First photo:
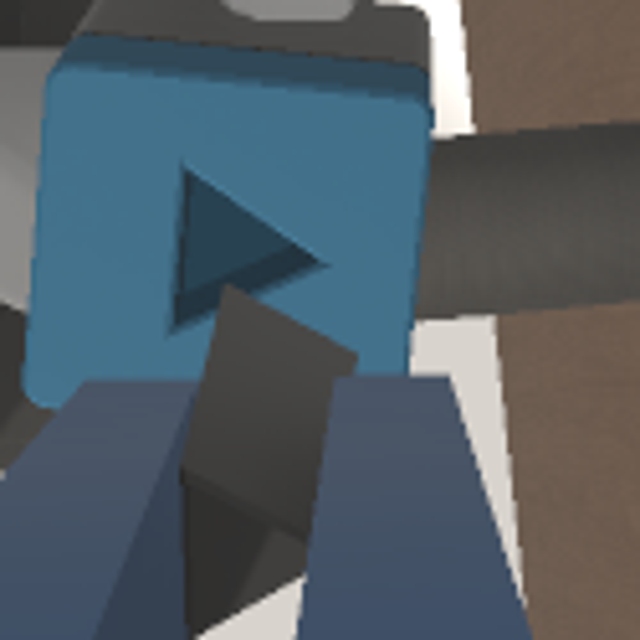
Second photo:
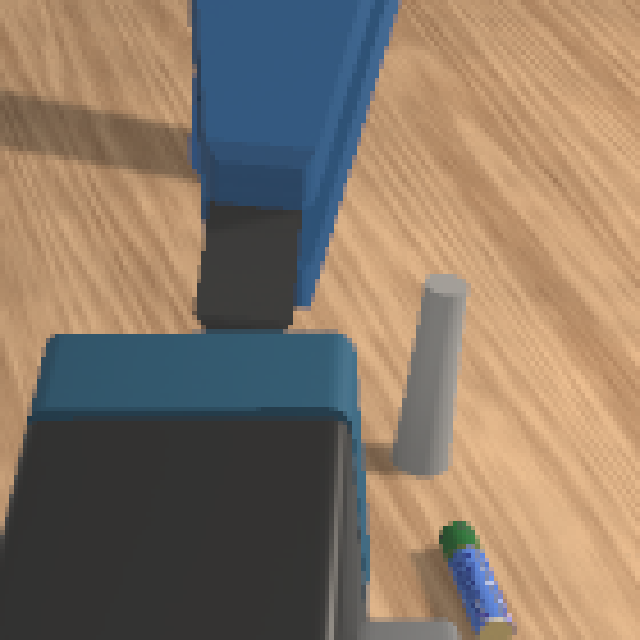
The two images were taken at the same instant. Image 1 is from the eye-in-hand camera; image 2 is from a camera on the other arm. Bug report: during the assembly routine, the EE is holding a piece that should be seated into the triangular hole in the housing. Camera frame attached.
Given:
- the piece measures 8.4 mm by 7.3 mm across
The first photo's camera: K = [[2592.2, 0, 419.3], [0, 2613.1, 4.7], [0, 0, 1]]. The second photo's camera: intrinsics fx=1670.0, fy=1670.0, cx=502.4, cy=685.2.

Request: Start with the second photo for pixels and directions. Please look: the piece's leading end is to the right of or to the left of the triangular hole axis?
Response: right
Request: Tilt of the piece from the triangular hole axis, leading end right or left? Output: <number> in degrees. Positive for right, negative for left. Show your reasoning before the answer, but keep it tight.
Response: Leading end at (242, 343)
10 mm back along its center line: (250, 272)
If it were straight, that would be at (250, 272)
The difference has a component of 0.0 px left
At about 11.33 px/mm, that's 0.0 / 11.33 = 0.0 mm
Its tail end leans asin(0.0 / 10) = 0° that way
Final answer: 0
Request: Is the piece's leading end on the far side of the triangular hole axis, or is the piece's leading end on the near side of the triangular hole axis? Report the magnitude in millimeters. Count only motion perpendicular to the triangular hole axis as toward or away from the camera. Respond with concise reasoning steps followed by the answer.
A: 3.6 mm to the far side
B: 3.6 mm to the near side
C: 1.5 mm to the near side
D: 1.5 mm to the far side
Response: The second photo: leading end at (242, 343), triangular hole at (218, 454)
The first photo: leading end at (271, 352), triangular hole at (226, 254)
Let g be the gap along the axis, d the offset away from the second photo's camera, and s the offset to the right in the second photo
s ≈ 0.9 mm
In the second photo it looks 9.6 mm out along the axis: 0.69 g - 0.73 d = 9.6
In the first photo it looks 3.7 mm across the axis (right is positive): 0.94 d + 0.35 s = 3.7
Solving: g = 17.7 mm, d = 3.6 mm
Final answer: A
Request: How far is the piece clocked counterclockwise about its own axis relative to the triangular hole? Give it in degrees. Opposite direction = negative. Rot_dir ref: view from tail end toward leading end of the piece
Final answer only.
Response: 7
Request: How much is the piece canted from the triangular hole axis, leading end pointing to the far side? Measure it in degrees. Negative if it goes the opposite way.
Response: 0
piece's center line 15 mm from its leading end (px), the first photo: (254, 448)
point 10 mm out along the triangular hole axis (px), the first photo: (214, 302)
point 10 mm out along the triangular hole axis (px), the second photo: (228, 369)
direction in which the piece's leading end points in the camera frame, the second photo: [0.02, 0.77, -0.63]
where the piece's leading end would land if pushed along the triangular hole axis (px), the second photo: (225, 489)
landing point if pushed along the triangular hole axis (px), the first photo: (286, 261)
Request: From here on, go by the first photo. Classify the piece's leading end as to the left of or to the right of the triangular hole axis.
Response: right
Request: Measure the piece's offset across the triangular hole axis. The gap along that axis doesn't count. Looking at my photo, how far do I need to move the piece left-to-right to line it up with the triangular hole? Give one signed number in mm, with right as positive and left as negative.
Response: -3.8 mm
